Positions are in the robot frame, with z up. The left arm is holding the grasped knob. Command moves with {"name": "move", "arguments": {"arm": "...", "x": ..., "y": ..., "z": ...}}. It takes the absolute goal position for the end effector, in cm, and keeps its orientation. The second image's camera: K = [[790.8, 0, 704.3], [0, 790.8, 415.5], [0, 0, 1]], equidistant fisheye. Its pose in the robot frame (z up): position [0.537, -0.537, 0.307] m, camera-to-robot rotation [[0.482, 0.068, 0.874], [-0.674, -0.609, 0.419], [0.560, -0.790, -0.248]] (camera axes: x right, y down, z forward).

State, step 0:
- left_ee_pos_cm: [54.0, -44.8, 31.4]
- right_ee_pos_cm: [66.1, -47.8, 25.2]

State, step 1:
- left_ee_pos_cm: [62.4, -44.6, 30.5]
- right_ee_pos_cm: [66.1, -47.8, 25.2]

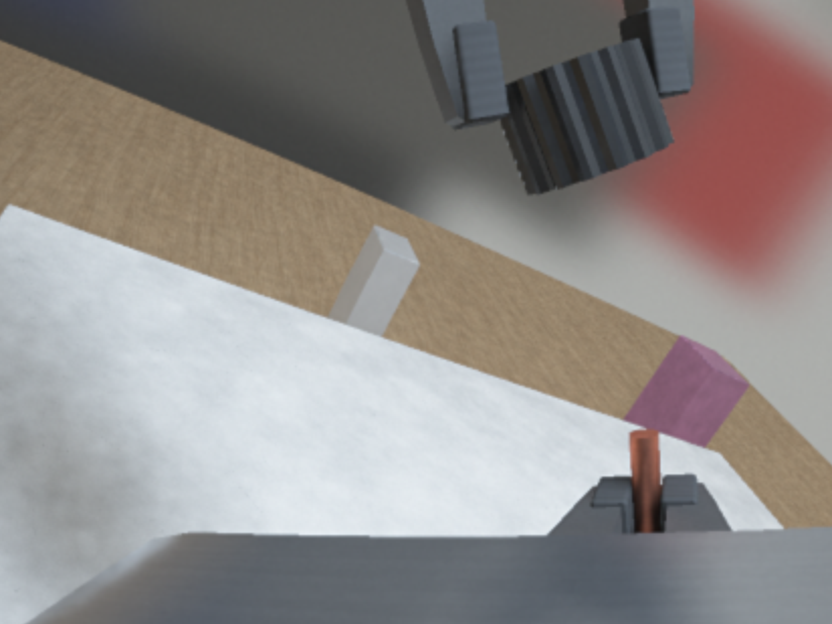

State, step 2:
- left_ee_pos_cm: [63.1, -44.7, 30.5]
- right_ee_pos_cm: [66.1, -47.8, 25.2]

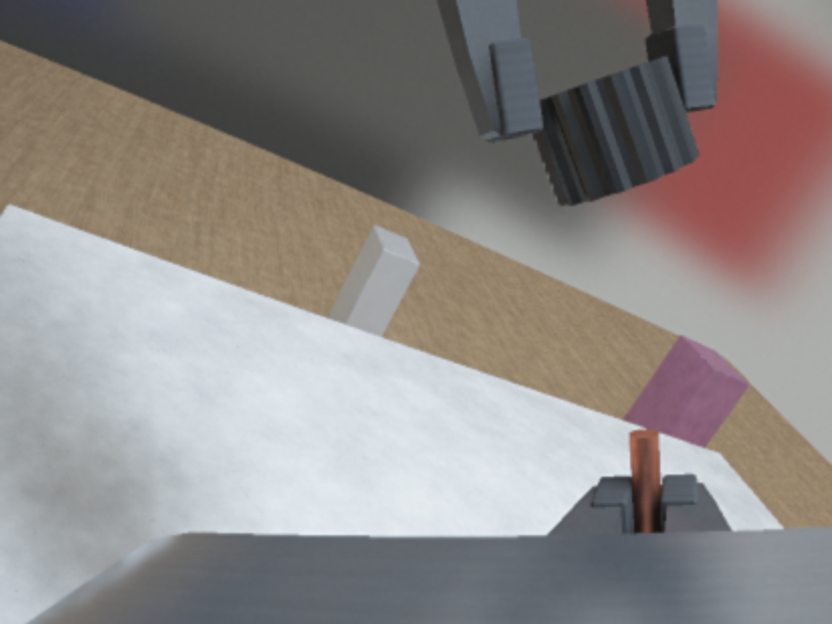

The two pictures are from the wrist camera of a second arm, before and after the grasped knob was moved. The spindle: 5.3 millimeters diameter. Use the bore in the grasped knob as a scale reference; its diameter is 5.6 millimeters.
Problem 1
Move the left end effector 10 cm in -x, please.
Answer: {"name": "move", "arguments": {"arm": "left", "x": 53.1, "y": -44.7, "z": 30.5}}

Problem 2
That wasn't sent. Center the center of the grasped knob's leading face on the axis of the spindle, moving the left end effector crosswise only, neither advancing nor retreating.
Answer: {"name": "move", "arguments": {"arm": "left", "x": 63.2, "y": -44.7, "z": 30.5}}
